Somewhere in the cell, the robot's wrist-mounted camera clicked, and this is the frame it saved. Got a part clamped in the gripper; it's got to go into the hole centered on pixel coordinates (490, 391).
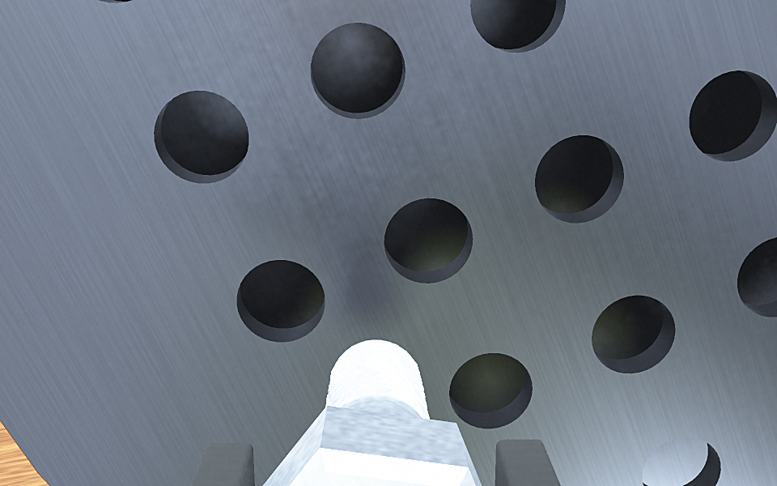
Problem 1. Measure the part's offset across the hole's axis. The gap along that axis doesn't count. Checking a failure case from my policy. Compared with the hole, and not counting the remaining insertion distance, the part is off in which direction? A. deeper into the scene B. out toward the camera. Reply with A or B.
B
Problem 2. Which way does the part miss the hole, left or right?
left
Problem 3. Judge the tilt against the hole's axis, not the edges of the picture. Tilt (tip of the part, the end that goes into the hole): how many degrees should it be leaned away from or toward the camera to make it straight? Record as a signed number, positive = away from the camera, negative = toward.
-10°
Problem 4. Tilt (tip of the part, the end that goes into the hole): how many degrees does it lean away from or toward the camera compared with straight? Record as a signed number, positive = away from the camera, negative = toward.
10°
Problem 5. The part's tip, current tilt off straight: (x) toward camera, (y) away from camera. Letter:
y
